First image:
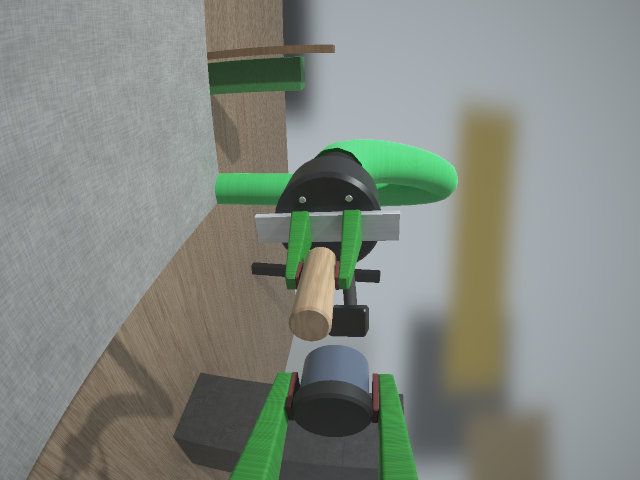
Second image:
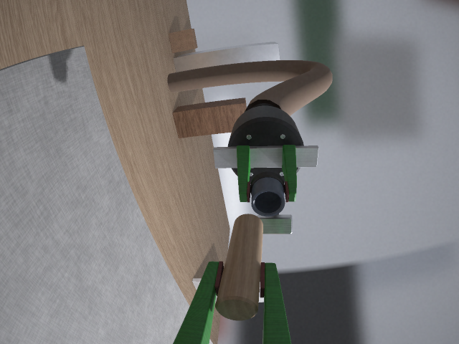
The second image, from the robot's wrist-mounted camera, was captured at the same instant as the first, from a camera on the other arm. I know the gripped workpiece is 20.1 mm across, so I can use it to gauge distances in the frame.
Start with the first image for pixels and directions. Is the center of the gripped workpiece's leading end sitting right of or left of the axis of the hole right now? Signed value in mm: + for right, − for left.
-14

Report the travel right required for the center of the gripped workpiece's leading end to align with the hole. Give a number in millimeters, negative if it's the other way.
14

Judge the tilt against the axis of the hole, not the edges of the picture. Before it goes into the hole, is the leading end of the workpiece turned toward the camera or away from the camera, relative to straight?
toward

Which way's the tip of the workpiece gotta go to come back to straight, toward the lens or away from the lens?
Away

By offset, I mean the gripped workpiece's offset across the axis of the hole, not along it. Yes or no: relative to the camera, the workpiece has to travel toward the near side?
Yes

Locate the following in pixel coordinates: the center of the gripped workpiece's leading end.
(309, 326)

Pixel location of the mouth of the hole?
(336, 367)

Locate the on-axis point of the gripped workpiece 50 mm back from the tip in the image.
(318, 275)

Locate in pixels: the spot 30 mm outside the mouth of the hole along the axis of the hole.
(340, 318)

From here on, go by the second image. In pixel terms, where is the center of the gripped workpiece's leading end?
(248, 225)

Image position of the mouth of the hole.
(268, 203)

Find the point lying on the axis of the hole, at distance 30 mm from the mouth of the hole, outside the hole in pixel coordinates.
(268, 230)

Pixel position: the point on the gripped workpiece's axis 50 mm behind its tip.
(241, 279)

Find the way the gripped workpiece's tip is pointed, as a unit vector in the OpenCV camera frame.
[0.14, -0.39, 0.91]

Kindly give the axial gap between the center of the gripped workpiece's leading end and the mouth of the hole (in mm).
25 mm

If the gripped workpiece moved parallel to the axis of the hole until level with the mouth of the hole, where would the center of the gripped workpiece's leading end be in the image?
(250, 203)

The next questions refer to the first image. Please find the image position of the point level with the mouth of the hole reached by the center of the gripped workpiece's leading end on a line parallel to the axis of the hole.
(302, 366)

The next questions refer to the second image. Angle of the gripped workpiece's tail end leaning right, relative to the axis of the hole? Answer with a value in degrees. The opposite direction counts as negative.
-1.7

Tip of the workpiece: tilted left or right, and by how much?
Right by 1.7°
